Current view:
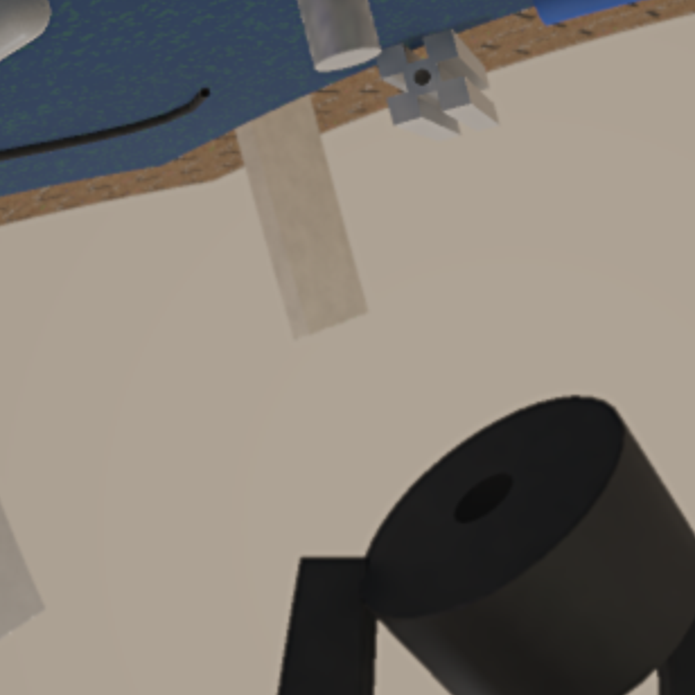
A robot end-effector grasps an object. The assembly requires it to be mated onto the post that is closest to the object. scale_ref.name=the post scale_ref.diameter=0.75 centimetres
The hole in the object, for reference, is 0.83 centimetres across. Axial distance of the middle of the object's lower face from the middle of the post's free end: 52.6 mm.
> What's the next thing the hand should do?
Tilt the object's rear end 21° to the left and 9° toward the viewer, pivoting on its leading end. Move the object 1.8 mm to the left and 1.6 mm away from the viewer. Then push it straight on.
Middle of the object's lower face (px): (483, 497)
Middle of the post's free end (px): (348, 59)
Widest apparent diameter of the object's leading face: 319 px
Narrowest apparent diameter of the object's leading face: 139 px
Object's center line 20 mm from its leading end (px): (570, 608)
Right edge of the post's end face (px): (381, 50)
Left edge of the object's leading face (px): (358, 582)
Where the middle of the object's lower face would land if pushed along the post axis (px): (363, 51)
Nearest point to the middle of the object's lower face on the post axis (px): (466, 497)
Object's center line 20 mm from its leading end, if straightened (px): (523, 644)
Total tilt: 23°
